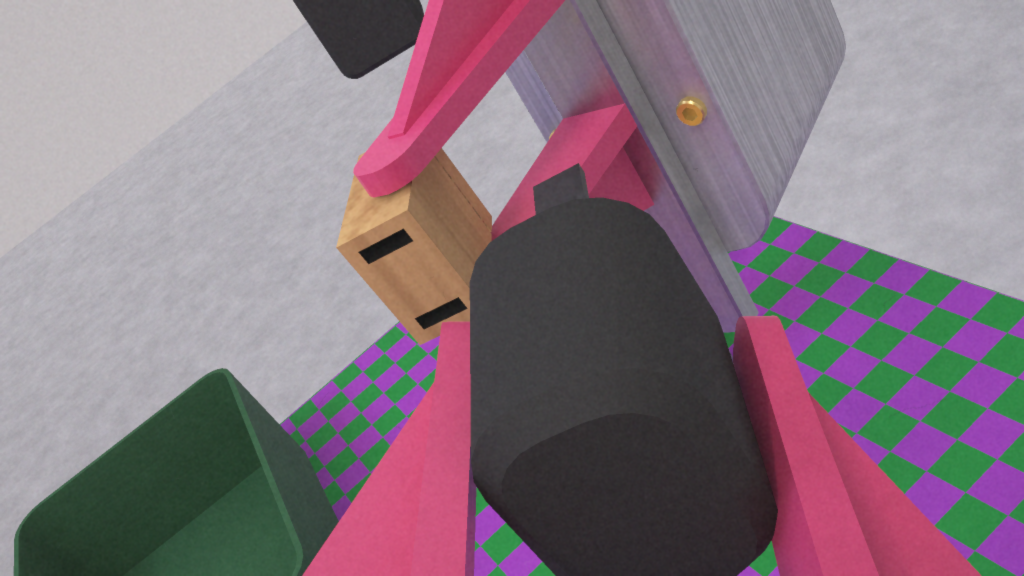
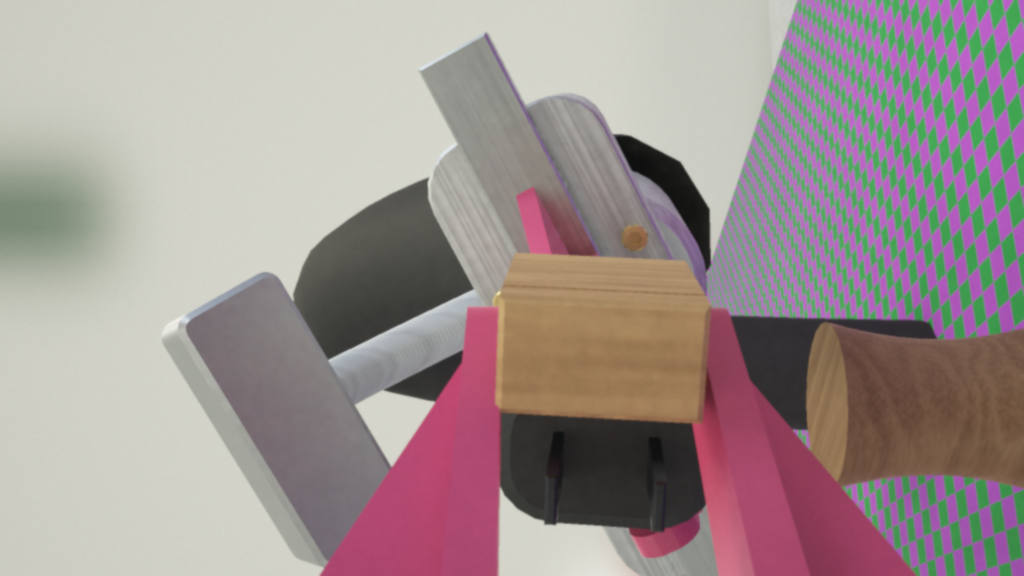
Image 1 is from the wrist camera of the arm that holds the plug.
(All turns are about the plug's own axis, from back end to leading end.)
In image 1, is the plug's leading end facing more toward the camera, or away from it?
away

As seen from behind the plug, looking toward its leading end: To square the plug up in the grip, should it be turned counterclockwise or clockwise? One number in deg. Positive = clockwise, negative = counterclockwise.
30
